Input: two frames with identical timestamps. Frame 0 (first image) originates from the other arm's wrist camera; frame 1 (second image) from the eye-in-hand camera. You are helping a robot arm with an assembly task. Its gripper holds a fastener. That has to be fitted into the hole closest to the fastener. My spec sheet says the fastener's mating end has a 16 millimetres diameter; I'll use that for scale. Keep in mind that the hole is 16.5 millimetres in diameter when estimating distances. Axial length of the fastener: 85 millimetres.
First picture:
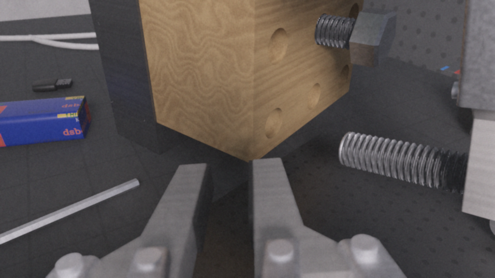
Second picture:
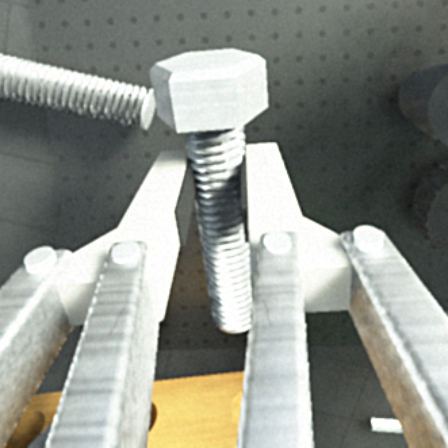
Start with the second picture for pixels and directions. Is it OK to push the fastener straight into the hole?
No. Swing the fastener's tail end 2.7° left and 11.2° away from the camera, pivoting on its tip. Then push it straight in.
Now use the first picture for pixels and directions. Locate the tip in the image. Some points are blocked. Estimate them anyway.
(346,148)
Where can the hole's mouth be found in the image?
(274,123)
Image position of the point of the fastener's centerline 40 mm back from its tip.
(445,169)
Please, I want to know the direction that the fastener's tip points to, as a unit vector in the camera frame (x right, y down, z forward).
[-0.73, -0.18, 0.66]
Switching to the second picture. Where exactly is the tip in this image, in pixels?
(235,312)
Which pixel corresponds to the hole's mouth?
(253,408)
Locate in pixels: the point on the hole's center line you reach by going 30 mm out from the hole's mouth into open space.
(239,335)
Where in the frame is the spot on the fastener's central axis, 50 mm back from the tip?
(220,183)
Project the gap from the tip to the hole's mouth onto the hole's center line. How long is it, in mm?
39.0 mm
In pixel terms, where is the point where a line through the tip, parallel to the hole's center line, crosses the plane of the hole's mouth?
(253,408)
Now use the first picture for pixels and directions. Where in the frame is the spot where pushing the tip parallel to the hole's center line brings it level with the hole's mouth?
(274,123)
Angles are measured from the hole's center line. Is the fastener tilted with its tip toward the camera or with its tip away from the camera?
It's tilted 9.4° with its tip away from the camera.
